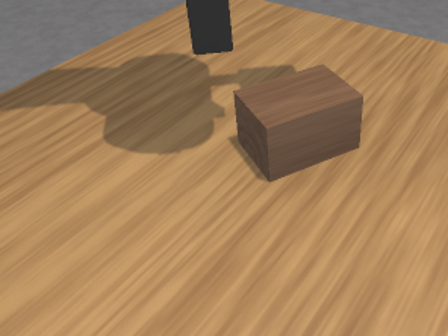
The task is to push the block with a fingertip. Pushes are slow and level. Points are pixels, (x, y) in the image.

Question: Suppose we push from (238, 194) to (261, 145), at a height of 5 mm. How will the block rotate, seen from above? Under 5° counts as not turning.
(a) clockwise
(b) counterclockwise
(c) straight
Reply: a
